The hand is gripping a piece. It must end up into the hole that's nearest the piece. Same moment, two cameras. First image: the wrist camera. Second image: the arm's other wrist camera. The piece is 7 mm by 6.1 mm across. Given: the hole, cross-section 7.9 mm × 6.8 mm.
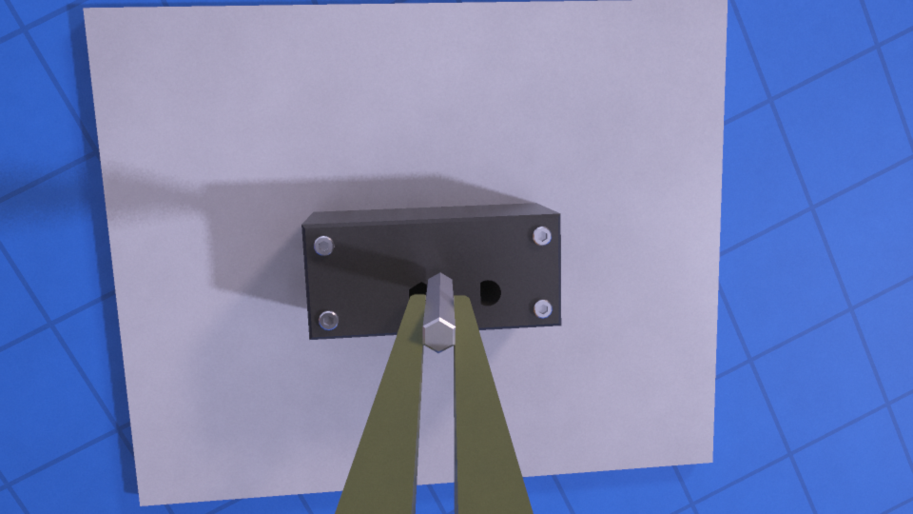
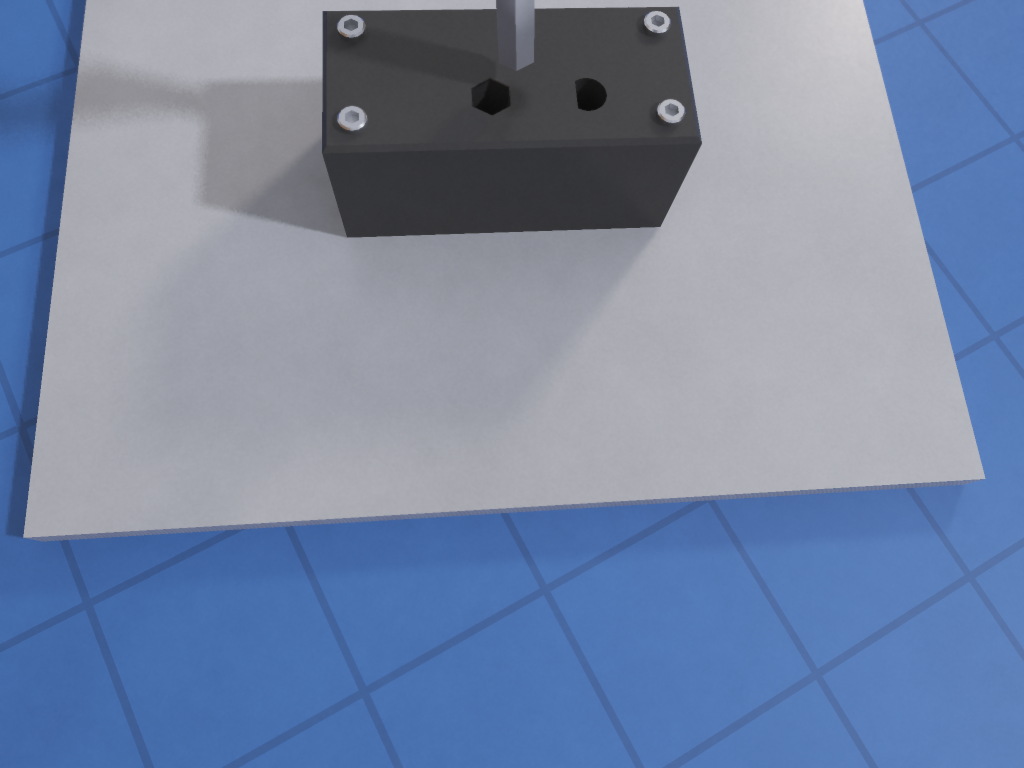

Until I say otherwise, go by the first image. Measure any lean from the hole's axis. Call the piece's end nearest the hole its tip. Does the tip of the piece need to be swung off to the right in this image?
No.

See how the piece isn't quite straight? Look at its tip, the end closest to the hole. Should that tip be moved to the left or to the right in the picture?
Left

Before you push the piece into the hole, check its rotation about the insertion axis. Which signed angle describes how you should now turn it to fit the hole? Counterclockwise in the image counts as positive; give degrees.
+3°

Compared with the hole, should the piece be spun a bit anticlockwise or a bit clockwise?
anticlockwise

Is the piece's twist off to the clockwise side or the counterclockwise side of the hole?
clockwise

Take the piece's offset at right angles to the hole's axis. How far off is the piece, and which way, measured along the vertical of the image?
4.0 mm toward the top

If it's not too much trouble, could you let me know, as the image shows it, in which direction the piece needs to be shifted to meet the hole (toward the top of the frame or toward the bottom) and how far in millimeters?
Toward the bottom of the frame, 4.0 mm

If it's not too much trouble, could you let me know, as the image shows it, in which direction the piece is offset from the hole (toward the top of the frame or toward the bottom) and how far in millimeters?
Toward the top of the frame, 4.0 mm

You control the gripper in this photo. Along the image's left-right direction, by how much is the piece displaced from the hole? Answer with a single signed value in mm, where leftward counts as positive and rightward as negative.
-4.4 mm
